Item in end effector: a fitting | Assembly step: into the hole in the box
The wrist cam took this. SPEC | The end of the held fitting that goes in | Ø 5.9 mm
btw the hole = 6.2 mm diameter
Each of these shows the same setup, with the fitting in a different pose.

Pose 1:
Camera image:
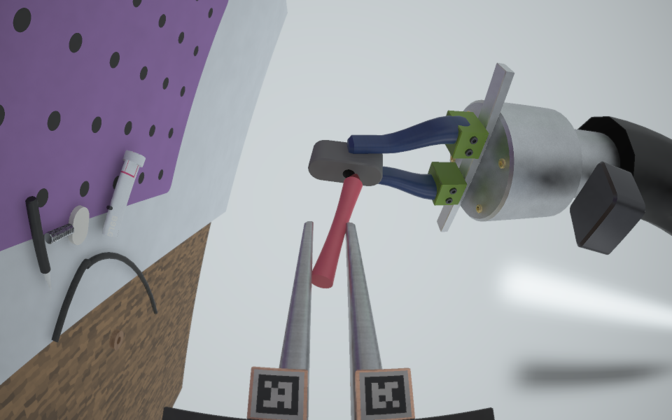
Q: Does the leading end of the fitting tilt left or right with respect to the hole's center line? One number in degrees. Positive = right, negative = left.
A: 8
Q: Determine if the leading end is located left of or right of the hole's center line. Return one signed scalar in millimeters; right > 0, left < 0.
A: 4
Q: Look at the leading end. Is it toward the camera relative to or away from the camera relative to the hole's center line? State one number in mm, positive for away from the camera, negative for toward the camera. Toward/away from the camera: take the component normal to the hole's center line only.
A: -1
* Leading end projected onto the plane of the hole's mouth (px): [356, 173]

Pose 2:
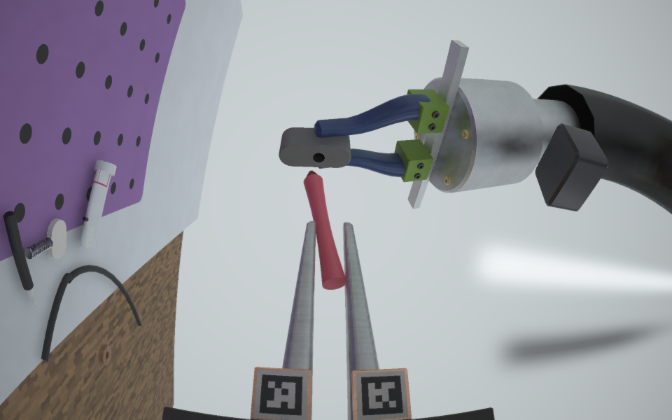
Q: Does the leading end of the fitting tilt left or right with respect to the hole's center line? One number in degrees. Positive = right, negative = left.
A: -10
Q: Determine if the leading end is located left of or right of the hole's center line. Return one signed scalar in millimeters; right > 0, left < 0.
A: -3
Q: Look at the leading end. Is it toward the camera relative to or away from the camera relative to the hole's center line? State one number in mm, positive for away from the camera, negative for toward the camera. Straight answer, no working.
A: 0
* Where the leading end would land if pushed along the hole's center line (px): [312, 157]

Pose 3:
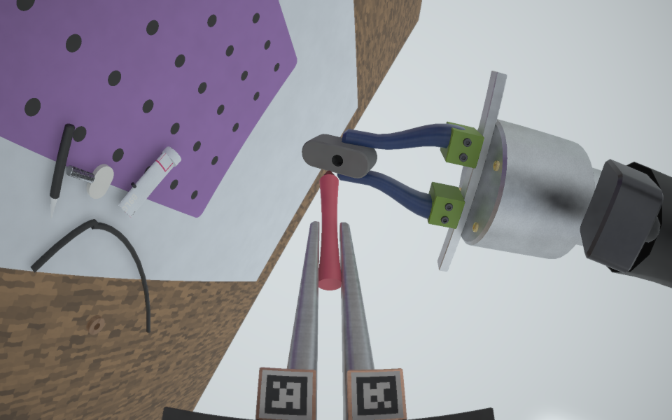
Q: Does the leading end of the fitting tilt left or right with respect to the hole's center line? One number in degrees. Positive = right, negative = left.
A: -21
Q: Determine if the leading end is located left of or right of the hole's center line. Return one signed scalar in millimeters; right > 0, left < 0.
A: -1
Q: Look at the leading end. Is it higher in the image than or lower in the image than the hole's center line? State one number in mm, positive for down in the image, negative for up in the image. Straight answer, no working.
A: 3
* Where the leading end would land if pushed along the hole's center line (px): [335, 166]

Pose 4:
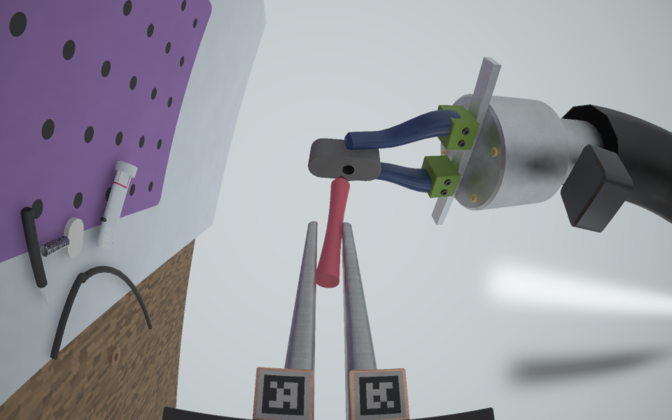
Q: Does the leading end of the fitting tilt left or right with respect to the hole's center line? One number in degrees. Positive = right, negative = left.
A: 3
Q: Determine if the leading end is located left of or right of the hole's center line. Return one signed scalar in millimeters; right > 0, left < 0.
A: -3
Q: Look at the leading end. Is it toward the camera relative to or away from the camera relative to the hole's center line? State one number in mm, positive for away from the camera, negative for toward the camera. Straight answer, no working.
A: 0
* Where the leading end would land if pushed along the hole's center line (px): [341, 169]

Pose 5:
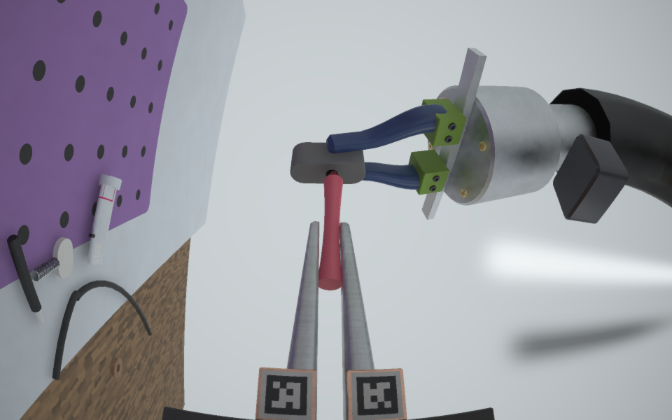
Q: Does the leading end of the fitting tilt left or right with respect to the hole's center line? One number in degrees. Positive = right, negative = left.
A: 2
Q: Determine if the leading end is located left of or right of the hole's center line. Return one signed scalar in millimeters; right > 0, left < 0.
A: 1
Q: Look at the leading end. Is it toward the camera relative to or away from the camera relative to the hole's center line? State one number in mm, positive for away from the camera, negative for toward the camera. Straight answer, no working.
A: -1
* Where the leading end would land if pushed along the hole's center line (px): [333, 172]

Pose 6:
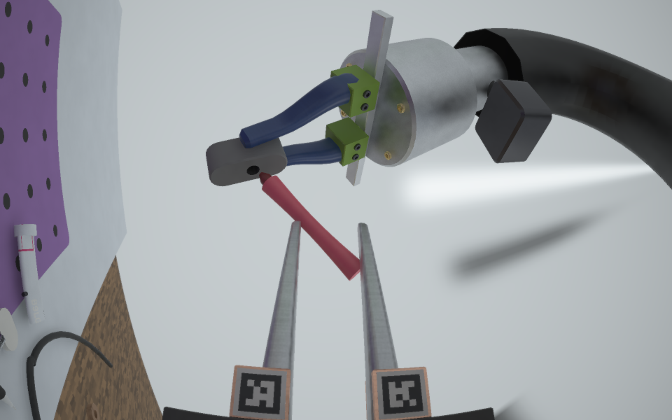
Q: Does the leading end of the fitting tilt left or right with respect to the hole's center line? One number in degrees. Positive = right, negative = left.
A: -23
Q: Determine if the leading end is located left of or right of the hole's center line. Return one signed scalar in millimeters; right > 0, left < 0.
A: 3
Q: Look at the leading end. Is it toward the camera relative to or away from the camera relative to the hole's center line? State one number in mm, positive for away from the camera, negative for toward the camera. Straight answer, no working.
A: 0
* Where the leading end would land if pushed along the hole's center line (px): [259, 168]

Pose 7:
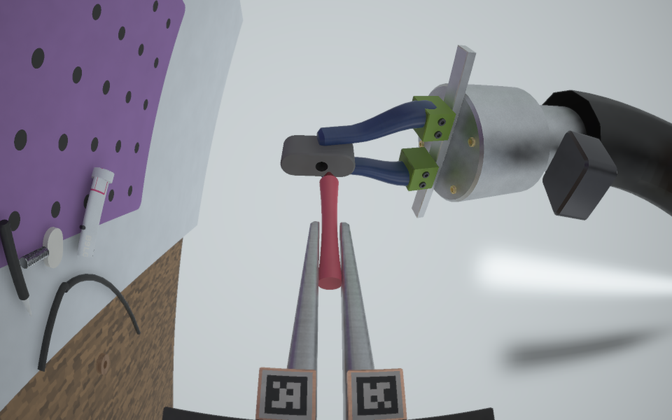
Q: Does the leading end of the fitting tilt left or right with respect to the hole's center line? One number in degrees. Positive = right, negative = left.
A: 0
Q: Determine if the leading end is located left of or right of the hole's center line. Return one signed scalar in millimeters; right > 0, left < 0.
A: 4
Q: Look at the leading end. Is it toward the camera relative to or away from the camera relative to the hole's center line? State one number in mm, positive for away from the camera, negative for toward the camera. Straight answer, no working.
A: 1
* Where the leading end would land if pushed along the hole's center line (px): [328, 168]

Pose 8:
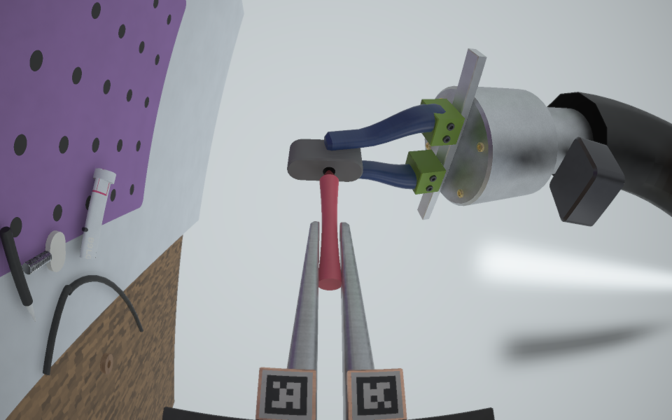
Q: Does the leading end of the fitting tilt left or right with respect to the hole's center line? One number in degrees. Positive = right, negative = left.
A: 0
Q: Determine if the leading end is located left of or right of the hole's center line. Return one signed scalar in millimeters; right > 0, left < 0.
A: 0
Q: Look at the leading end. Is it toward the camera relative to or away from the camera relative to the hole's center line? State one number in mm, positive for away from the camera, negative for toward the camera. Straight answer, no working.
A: 0
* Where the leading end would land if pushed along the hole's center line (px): [329, 171]
